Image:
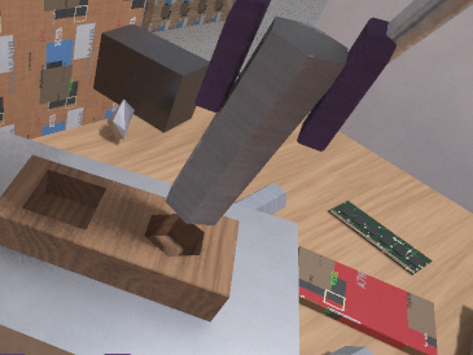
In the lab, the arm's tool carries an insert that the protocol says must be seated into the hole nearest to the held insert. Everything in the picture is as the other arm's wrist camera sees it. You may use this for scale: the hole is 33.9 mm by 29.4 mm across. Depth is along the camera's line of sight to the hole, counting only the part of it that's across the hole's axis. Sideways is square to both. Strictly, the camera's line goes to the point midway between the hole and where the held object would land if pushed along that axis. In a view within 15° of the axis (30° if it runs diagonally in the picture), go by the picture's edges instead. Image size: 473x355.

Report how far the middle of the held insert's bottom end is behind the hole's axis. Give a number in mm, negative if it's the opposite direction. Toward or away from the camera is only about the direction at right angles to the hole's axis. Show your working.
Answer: Tip at [192, 204], hole at [174, 234]
Gap along the axis ≈ 22.9 mm
Pushed straight in, it lands at [177, 236]
Its miss has a component of 0.8 px toward the viewer
Scale that way ≈ 1.33 px/mm
Offset = 0.8 / 1.33 = 0.6 mm
=> -0.6

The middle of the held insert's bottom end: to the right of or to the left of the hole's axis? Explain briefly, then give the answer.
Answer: Tip at [192, 204], hole at [174, 234]
Gap along the axis ≈ 22.9 mm
Pushed straight in, it lands at [177, 236]
Its miss has a component of 3.3 px to the right
Scale that way ≈ 1.97 px/mm
Offset = 3.3 / 1.97 = 1.7 mm
=> right

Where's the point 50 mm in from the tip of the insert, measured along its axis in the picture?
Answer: [257, 113]

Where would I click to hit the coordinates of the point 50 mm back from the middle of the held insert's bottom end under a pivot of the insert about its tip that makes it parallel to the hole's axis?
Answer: [239, 106]

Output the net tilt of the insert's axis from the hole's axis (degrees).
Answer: 8°
